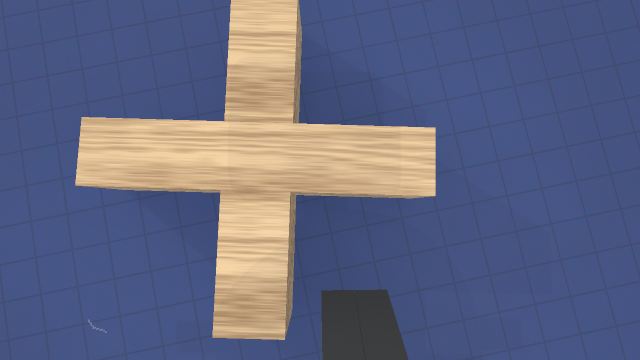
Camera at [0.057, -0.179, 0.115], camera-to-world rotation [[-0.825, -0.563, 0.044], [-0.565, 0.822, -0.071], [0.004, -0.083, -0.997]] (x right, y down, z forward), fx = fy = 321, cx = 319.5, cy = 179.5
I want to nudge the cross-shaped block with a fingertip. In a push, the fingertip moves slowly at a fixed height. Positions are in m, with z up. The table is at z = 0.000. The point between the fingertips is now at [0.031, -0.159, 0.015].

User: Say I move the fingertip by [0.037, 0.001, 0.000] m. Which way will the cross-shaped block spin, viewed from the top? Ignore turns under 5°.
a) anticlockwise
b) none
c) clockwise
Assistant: c
